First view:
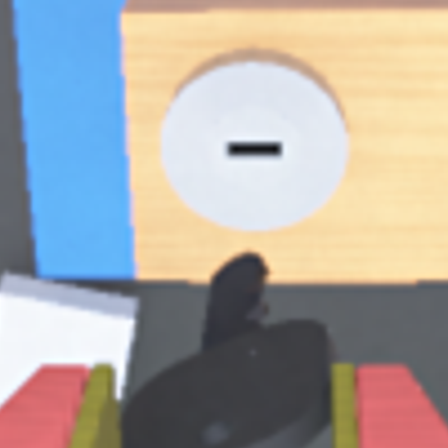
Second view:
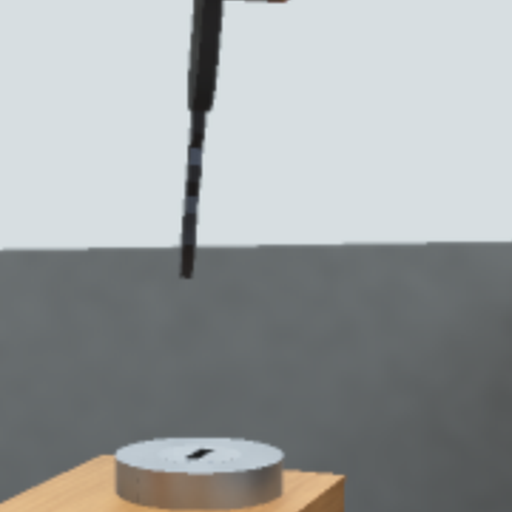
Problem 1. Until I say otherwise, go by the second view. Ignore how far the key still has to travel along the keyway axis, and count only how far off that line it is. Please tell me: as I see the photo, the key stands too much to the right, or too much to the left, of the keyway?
Too much to the left
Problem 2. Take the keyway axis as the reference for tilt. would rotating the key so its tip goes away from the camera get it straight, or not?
no
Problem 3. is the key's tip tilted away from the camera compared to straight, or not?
yes
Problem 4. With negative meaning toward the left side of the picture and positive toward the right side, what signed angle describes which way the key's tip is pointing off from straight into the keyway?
-4.7°
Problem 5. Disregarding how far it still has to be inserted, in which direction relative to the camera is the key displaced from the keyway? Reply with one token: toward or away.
away
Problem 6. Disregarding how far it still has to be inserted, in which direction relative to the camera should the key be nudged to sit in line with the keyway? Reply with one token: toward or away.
toward
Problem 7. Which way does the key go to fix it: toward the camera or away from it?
Toward the camera, 1 mm.
